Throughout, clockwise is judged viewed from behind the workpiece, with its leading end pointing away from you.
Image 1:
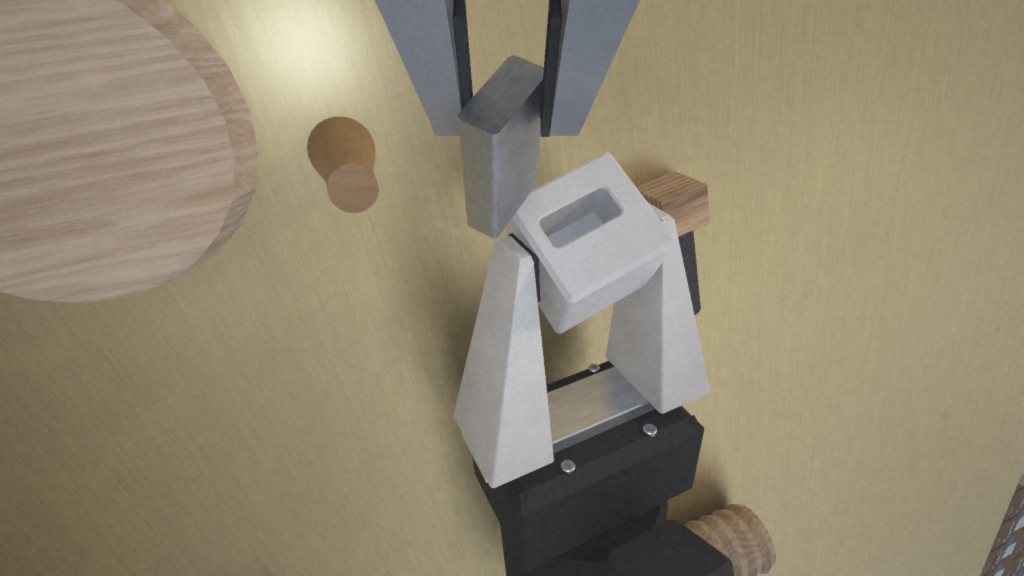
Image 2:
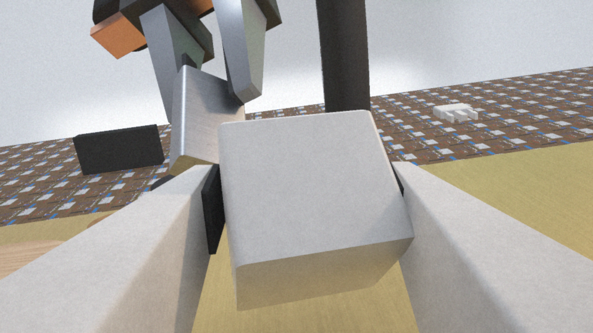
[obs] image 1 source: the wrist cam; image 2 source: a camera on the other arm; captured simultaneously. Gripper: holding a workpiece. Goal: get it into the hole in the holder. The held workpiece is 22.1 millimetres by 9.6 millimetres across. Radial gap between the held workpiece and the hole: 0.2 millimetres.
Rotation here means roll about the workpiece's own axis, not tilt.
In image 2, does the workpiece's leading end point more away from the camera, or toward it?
toward
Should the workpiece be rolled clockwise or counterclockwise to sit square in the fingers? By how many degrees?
counterclockwise, 31°
